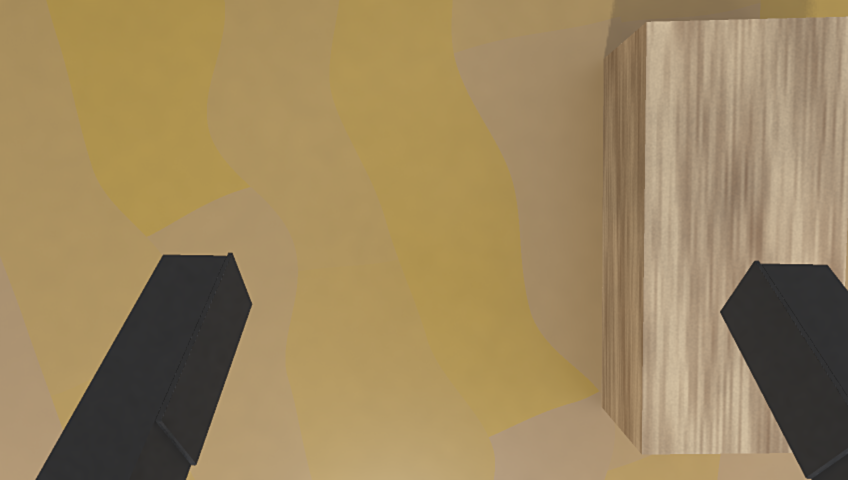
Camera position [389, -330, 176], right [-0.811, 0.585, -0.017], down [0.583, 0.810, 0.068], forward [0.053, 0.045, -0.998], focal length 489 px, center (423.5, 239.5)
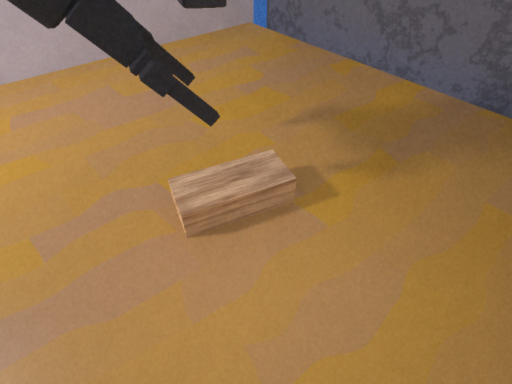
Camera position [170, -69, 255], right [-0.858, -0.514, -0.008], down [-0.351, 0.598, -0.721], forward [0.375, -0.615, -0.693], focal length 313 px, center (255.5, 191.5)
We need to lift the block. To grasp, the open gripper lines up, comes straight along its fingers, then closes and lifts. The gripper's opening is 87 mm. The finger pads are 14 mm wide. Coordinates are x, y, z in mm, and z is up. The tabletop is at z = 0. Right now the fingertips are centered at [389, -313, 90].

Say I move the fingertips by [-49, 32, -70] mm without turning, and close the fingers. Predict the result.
A finger hits the block on the way in.

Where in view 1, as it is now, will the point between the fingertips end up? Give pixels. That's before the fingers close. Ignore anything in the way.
[646, 240]

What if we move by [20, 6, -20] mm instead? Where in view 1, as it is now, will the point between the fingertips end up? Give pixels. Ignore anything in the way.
[416, 342]

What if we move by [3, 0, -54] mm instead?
[457, 260]
